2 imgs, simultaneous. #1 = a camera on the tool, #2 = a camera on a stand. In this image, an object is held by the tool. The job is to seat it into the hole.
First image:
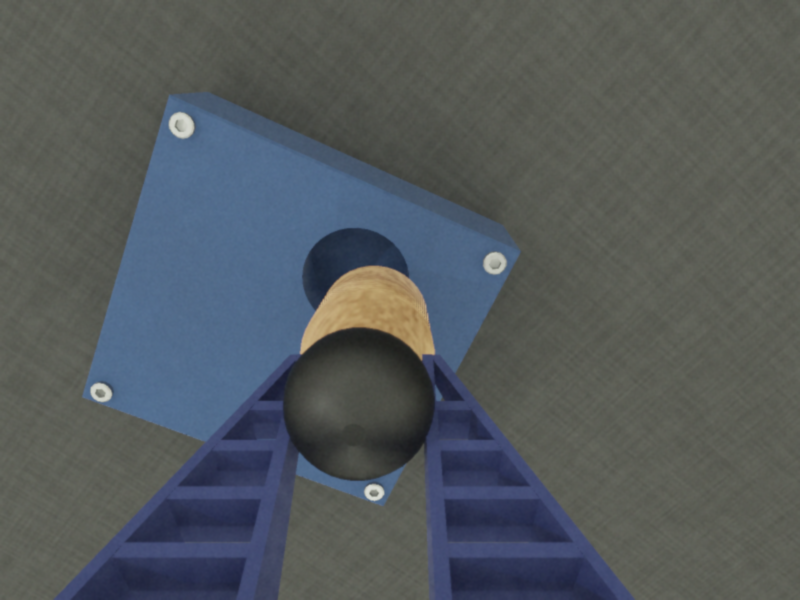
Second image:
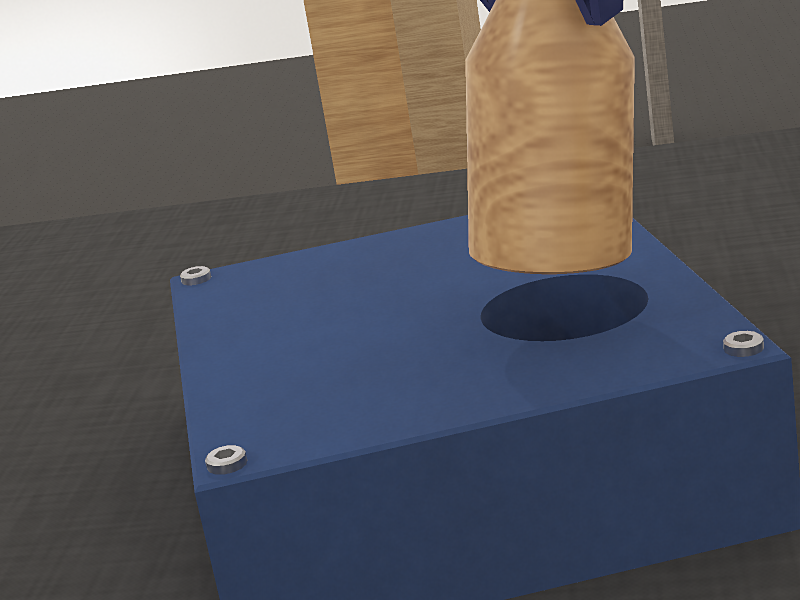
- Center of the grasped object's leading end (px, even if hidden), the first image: (374, 317)
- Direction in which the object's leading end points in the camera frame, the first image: [0.00, -0.21, 0.98]
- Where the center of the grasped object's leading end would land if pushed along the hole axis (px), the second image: (559, 324)
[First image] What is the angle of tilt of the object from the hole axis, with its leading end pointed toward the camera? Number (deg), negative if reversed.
-8.6
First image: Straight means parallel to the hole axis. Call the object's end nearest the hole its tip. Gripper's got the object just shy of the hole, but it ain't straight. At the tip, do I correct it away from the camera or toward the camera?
Toward
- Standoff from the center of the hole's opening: 13 mm
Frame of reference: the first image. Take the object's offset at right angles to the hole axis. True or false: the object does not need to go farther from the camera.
True
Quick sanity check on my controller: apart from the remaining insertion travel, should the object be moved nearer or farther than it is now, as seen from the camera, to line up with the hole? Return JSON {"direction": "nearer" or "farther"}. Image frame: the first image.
{"direction": "nearer"}
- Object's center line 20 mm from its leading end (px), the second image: (549, 136)
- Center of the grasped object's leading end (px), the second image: (549, 253)
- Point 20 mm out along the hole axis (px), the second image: (550, 199)
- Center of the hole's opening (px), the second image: (563, 306)
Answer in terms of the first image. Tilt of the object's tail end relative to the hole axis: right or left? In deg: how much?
1.4° left
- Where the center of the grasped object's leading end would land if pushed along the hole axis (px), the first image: (376, 299)
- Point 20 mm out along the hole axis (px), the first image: (349, 306)
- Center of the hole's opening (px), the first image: (355, 280)
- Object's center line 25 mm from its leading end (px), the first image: (369, 345)
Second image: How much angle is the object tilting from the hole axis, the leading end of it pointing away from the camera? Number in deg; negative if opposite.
-5.2
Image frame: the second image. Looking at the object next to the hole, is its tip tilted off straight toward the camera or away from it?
Its tip is tilted off toward the camera.
